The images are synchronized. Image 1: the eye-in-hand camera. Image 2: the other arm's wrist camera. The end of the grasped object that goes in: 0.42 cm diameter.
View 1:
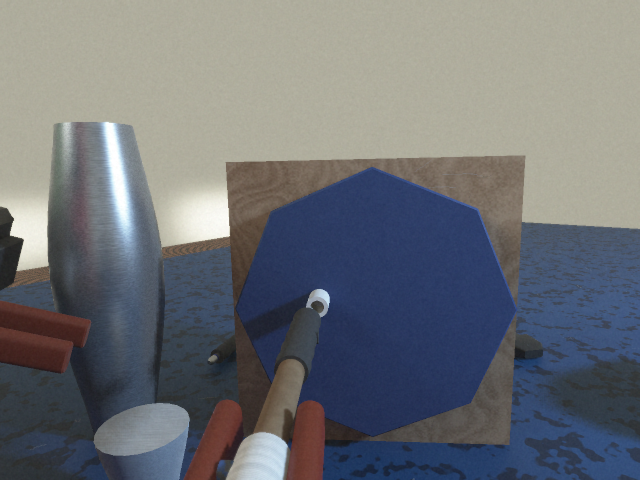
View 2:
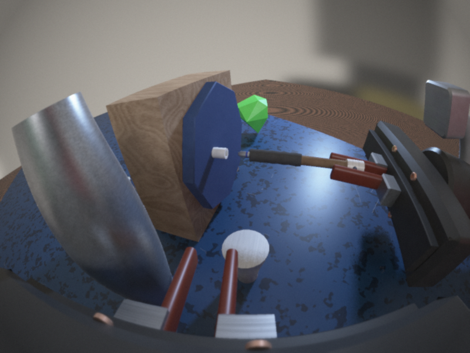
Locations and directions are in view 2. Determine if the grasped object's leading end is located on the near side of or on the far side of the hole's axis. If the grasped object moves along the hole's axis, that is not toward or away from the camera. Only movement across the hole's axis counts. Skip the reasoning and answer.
near side

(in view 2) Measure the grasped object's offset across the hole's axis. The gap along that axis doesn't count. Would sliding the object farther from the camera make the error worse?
No
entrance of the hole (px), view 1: (317, 307)
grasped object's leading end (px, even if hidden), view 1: (309, 311)
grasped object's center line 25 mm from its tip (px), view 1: (300, 342)
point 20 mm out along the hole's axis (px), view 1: (311, 328)
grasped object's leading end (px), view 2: (238, 153)
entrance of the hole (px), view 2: (226, 153)
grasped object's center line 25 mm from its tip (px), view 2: (275, 157)
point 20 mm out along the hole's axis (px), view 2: (254, 156)
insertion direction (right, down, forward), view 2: [-0.94, -0.12, 0.31]
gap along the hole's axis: 0.94 cm
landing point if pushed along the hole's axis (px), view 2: (225, 152)
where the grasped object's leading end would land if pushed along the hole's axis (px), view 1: (312, 302)
